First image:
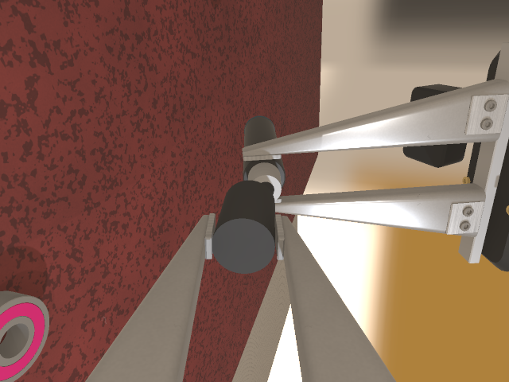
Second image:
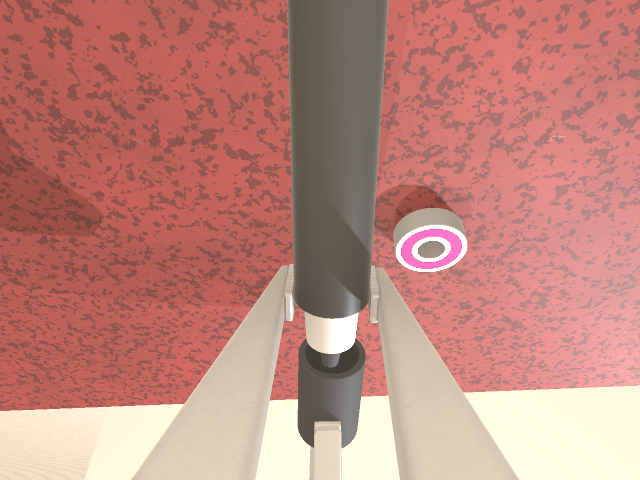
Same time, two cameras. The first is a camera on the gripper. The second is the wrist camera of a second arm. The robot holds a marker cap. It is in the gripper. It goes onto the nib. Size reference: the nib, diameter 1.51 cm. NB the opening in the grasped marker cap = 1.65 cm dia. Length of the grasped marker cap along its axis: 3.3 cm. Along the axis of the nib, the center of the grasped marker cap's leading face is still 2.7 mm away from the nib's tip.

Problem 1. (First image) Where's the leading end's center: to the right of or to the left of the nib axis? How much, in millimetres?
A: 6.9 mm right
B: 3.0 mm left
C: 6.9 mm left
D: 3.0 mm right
C
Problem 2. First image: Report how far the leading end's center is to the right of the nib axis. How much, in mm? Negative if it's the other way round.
-6.9
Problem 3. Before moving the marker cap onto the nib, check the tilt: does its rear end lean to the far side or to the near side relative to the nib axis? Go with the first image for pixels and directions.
Near side
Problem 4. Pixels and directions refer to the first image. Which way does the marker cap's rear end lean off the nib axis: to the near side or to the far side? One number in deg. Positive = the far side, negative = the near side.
-2
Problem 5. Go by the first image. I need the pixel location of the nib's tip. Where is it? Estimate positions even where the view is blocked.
(266, 198)
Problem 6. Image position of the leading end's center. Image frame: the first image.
(249, 203)
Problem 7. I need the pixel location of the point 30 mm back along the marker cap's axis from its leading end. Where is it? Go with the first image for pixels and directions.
(244, 241)
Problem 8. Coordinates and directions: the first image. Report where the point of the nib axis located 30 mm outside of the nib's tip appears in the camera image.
(270, 237)
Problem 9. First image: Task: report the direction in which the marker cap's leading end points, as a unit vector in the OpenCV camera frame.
[0.04, -0.38, 0.93]
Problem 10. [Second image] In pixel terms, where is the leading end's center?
(332, 352)
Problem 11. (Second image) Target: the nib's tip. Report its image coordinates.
(330, 361)
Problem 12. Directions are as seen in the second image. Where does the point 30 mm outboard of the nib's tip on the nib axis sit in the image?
(328, 433)
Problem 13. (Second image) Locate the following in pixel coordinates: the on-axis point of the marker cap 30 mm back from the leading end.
(328, 417)
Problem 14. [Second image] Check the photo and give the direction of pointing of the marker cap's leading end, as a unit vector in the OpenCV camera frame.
[0.04, -0.85, -0.53]
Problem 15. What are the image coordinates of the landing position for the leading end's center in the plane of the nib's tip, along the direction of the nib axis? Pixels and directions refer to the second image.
(332, 345)
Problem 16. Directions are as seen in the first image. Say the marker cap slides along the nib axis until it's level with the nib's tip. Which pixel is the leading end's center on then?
(249, 200)
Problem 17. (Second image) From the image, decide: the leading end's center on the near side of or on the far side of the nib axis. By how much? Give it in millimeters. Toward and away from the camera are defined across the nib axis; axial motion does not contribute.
Far side, 6.9 mm
